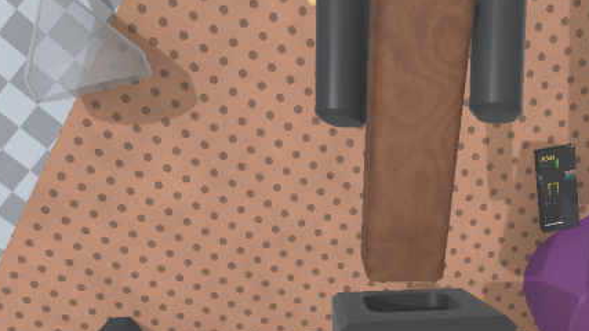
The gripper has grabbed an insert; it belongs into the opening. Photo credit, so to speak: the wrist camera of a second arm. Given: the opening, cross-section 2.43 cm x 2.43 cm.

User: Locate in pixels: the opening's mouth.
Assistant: [410, 301]
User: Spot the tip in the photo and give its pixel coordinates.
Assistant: [400, 264]
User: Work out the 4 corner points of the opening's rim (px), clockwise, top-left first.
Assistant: [360, 295], [444, 292], [467, 309], [369, 313]
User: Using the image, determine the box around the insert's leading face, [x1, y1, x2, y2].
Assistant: [359, 248, 446, 282]
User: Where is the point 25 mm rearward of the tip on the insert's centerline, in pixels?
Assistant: [407, 179]
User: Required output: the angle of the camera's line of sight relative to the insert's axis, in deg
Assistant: 64.3
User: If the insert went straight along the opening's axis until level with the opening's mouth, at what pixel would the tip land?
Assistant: [401, 293]
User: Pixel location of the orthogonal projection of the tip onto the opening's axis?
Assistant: [410, 270]
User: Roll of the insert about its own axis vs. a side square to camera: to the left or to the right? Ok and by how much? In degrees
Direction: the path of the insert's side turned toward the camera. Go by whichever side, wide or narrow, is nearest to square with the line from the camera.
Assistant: 12.1° right
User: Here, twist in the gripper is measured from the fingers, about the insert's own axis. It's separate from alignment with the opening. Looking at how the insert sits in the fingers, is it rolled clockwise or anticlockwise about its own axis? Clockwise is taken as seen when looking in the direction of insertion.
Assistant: anticlockwise
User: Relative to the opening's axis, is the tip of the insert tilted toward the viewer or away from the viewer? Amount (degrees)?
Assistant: 18.5° away
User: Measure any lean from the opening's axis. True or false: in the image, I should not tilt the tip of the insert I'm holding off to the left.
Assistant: True
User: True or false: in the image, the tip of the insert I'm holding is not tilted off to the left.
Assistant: False
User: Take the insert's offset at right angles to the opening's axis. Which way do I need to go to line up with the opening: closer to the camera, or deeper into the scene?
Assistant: Closer to the camera.
